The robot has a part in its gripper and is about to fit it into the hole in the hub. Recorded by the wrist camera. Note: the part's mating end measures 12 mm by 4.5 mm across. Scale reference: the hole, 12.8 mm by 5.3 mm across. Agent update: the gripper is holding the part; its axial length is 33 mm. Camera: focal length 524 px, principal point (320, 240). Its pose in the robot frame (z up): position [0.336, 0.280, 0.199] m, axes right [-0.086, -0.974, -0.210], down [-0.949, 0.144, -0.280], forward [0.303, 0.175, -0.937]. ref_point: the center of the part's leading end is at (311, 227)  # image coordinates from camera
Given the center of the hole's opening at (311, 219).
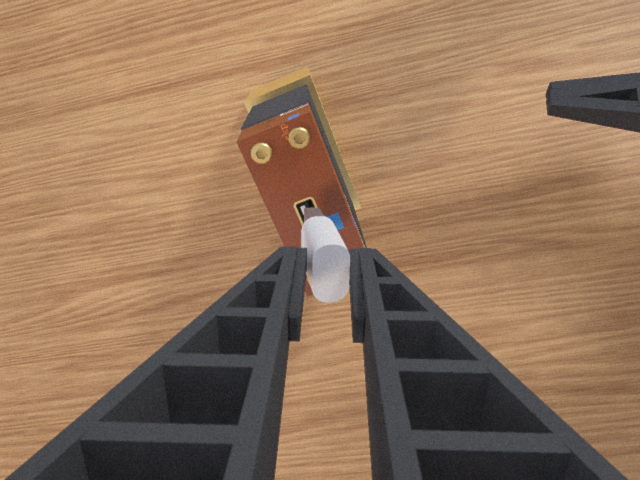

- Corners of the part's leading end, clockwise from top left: (303, 207), (319, 207), (319, 245), (303, 246)
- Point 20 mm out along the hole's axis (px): (313, 245)
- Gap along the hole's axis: 7.1 mm
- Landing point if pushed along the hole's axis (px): (310, 218)
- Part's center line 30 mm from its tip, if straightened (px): (315, 271)
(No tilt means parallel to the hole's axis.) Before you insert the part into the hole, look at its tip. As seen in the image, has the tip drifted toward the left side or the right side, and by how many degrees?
The left side, 7 degrees
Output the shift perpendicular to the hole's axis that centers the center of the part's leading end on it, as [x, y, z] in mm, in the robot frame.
[-0.3, 0.0, -0.2]
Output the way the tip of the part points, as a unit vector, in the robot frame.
[0.63, 0.26, -0.73]
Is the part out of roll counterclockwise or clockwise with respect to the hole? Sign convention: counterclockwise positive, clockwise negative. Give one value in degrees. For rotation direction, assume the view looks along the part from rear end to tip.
-22
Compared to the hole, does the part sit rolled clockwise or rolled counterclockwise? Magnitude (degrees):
Clockwise, 22°
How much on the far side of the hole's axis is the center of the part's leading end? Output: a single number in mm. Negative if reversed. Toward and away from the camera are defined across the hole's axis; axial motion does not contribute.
-0.4
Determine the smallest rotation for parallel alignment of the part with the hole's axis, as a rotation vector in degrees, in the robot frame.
[-5, 0, -4]
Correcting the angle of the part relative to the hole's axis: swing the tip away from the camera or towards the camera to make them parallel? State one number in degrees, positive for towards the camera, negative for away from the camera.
1
